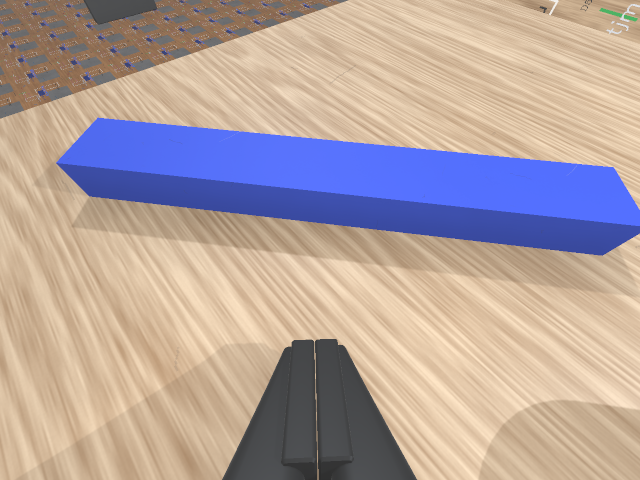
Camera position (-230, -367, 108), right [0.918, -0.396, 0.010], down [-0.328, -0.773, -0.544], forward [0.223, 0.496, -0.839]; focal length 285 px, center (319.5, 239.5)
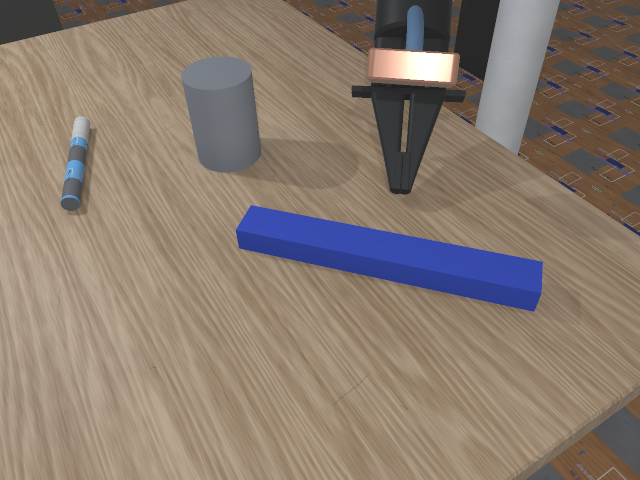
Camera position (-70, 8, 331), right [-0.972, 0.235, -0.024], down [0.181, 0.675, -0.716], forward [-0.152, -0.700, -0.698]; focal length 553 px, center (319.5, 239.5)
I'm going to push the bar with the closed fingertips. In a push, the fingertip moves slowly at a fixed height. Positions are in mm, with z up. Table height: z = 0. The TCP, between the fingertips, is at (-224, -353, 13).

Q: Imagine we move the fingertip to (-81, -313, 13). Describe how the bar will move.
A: It slides, and turns counterclockwise by about 15° (seen from above).

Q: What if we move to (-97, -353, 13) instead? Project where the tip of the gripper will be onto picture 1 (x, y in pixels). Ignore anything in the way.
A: (602, 231)
